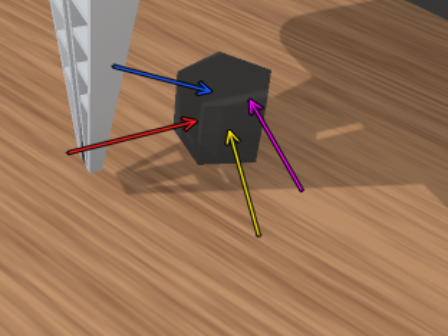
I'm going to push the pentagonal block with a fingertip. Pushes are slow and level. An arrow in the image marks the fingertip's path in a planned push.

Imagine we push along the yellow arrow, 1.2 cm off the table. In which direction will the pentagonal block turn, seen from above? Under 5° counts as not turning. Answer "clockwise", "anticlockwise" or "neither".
neither
